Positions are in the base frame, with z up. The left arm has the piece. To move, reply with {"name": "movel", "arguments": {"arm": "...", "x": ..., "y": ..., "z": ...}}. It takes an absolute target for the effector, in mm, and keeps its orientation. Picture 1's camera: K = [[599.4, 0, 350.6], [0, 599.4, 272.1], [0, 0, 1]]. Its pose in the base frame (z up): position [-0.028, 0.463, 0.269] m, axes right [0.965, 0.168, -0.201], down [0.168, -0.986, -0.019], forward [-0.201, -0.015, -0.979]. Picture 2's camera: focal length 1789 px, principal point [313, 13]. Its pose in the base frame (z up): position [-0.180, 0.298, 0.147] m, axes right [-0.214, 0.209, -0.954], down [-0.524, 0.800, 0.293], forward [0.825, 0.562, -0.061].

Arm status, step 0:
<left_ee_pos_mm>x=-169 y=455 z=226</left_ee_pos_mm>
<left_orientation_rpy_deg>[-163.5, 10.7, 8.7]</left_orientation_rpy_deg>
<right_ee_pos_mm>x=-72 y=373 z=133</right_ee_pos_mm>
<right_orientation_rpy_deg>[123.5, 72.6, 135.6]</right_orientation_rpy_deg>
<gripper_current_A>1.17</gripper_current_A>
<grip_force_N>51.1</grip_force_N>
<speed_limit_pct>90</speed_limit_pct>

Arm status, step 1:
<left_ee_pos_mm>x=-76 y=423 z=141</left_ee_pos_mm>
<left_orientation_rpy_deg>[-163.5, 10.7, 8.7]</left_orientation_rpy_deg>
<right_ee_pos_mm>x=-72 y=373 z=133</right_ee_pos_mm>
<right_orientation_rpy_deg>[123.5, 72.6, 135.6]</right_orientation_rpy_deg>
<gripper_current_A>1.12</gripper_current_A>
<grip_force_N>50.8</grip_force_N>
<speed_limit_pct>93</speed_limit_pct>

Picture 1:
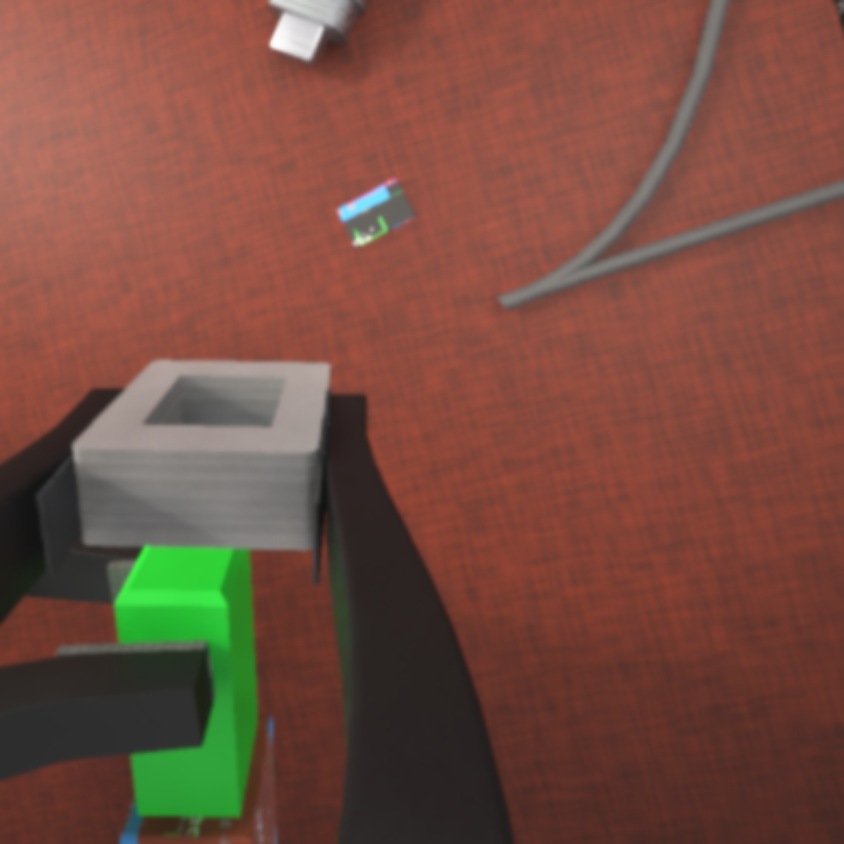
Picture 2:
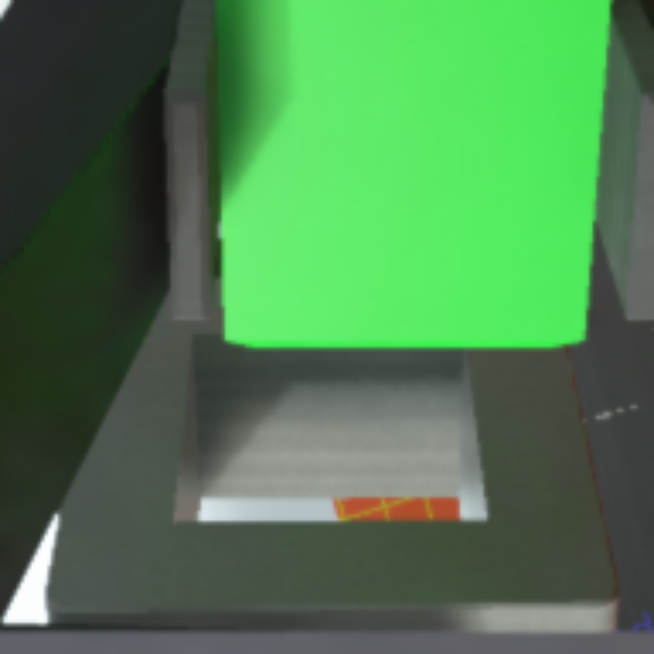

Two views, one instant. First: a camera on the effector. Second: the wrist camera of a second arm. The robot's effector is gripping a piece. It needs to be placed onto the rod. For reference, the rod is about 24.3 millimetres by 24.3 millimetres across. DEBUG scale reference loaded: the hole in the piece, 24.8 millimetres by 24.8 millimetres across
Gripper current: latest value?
1.12 A

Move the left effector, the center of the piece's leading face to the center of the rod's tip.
{"name": "movel", "arguments": {"arm": "left", "x": -85, "y": 400, "z": 133}}
